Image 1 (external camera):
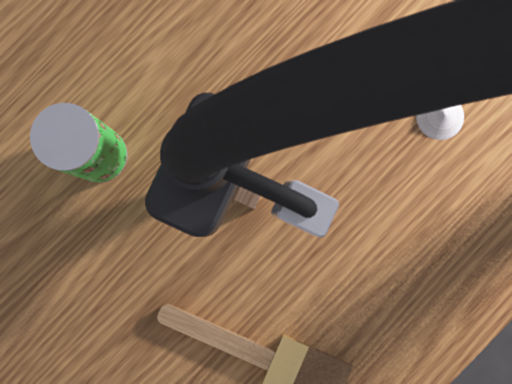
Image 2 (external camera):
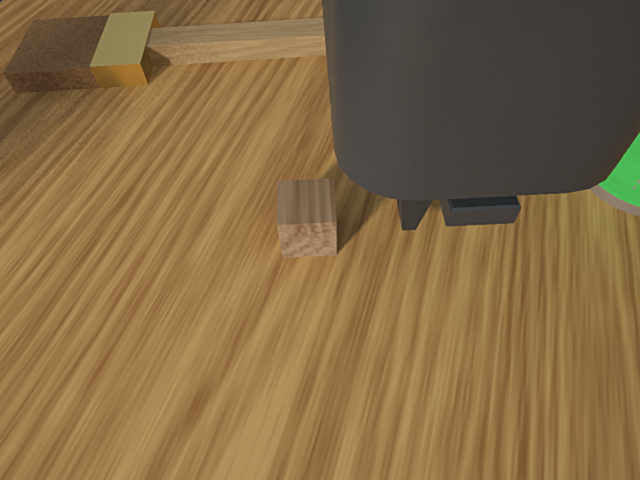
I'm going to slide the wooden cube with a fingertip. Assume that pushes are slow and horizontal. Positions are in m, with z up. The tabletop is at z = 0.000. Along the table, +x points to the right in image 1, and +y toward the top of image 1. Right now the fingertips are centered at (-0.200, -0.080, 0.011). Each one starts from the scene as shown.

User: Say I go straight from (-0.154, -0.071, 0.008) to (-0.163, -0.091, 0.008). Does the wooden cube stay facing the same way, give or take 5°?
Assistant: Yes

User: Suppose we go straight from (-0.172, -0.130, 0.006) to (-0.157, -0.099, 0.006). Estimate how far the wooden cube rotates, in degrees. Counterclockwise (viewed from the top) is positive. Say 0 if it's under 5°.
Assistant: 56

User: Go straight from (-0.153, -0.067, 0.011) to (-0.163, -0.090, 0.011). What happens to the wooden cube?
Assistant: It slides along with almost no turn.
